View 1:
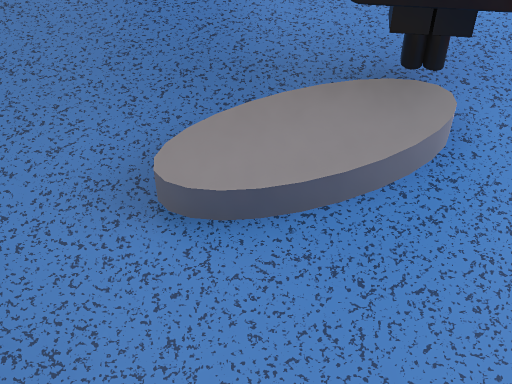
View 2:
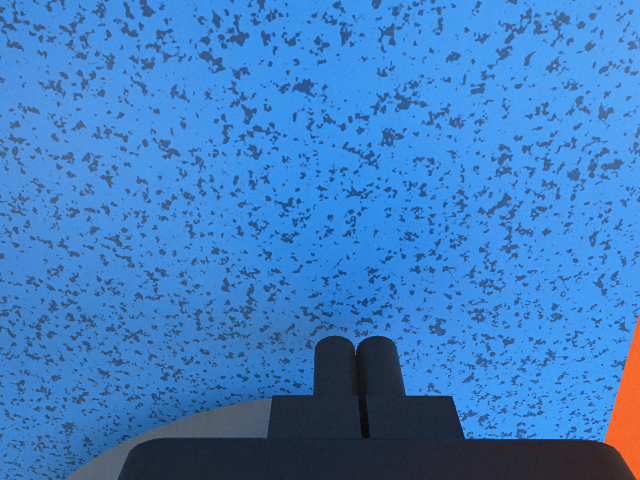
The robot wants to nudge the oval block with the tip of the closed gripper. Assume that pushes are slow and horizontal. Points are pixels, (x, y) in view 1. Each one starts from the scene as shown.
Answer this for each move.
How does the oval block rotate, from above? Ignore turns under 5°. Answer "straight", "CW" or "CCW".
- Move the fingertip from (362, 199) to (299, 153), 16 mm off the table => CW
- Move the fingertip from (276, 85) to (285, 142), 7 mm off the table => CCW
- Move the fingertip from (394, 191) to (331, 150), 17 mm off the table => straight
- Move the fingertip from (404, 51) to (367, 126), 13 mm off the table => CW
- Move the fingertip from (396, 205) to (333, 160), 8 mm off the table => straight
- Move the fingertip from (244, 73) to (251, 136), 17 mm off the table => CCW
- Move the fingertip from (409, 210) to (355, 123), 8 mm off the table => CCW
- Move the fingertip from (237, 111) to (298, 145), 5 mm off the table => straight
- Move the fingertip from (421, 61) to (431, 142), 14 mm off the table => CW
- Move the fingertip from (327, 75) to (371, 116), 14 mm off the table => CW
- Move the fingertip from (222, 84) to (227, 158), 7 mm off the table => CCW
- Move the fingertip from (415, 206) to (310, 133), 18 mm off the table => straight
